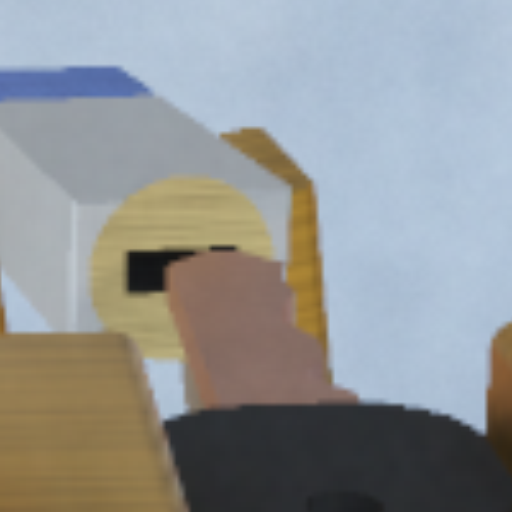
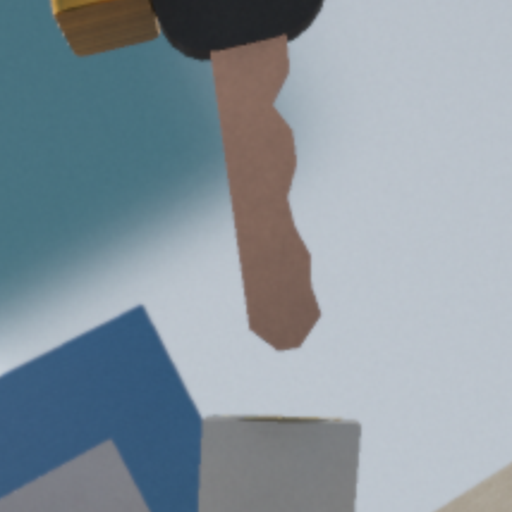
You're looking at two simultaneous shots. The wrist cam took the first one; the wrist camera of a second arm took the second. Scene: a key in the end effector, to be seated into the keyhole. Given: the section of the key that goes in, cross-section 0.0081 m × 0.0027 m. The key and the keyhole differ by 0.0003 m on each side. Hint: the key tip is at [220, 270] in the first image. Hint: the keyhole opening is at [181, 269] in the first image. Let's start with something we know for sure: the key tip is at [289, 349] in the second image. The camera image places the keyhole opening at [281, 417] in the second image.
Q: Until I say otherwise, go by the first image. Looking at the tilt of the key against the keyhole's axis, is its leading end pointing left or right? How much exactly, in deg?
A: right, 11°

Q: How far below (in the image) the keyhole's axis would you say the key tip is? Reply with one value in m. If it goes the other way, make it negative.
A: -0.0021

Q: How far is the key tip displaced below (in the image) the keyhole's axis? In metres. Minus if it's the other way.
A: -0.0021

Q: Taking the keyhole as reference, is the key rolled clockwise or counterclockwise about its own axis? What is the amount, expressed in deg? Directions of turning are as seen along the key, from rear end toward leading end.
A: counterclockwise, 2°
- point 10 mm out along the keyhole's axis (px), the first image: [226, 310]
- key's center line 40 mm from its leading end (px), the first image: [319, 489]
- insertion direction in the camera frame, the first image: [-0.23, -0.31, 0.92]
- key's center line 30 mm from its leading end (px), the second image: [251, 67]
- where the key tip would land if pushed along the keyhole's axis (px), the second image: [285, 417]
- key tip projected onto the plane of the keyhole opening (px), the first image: [187, 241]
